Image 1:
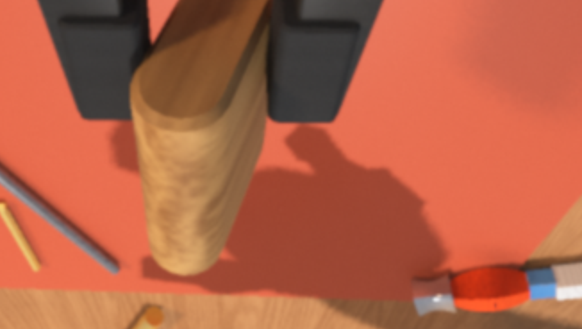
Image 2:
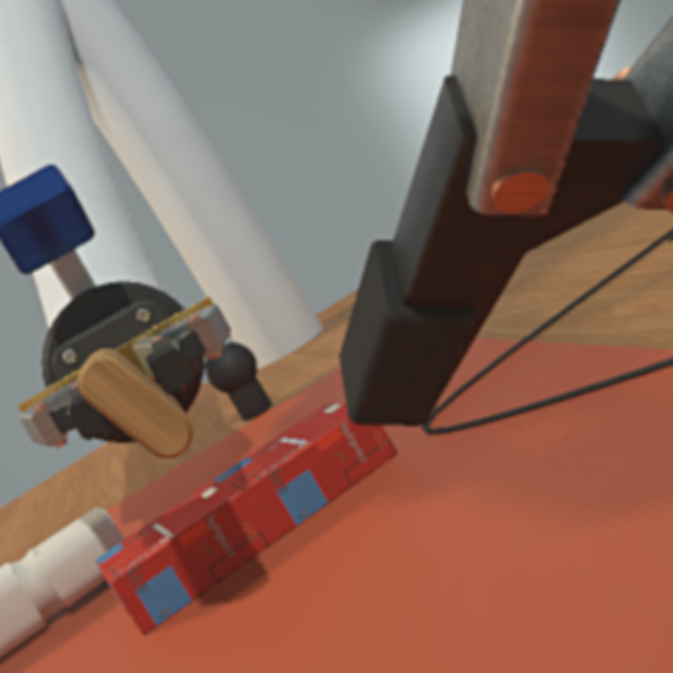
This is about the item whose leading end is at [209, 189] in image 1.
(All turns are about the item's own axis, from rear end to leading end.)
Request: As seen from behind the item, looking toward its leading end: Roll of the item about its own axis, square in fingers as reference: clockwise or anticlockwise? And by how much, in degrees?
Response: clockwise, 21°
